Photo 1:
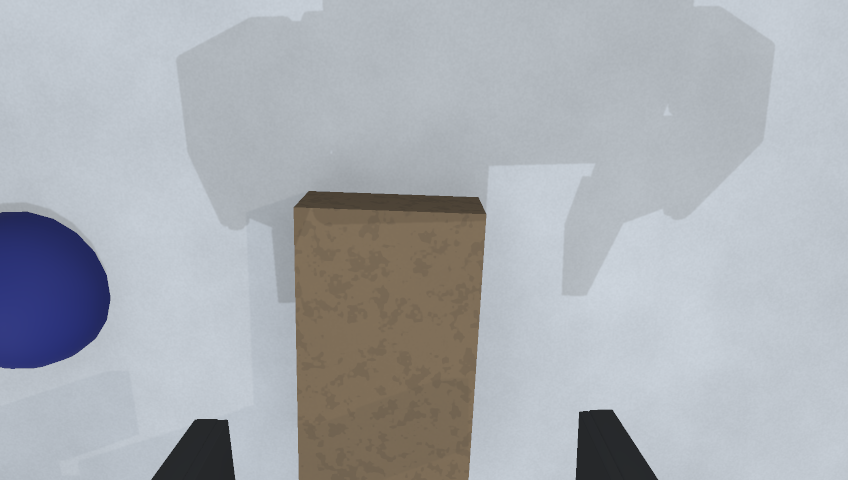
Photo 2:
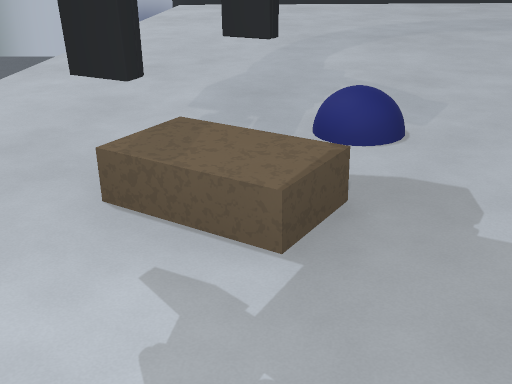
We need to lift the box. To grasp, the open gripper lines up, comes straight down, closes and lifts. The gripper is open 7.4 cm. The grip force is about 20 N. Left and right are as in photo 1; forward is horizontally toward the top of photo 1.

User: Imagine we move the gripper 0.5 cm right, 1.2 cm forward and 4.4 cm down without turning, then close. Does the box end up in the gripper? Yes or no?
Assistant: Yes

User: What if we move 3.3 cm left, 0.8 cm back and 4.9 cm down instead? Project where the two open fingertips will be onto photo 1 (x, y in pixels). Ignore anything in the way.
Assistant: (175, 383) and (423, 377)
